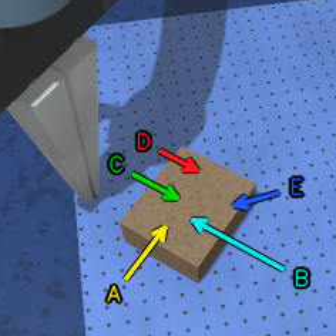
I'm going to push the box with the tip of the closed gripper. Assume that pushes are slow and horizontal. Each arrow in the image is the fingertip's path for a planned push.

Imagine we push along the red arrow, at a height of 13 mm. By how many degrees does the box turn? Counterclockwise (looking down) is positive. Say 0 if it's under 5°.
-17
